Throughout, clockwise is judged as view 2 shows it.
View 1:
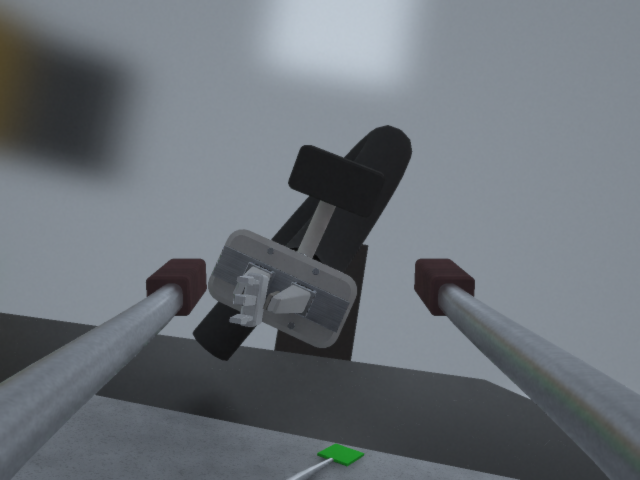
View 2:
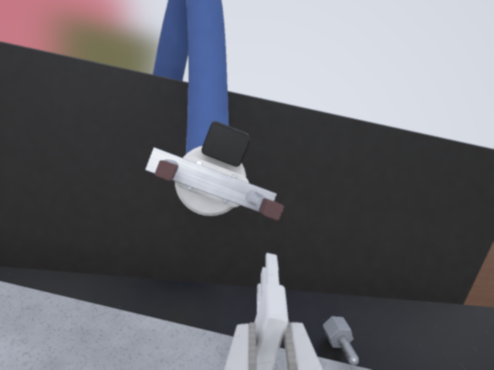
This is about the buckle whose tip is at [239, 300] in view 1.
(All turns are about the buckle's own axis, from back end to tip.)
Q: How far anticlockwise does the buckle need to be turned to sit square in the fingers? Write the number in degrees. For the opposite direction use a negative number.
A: 15

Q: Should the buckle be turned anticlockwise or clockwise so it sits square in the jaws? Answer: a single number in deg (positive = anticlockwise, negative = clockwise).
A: 15
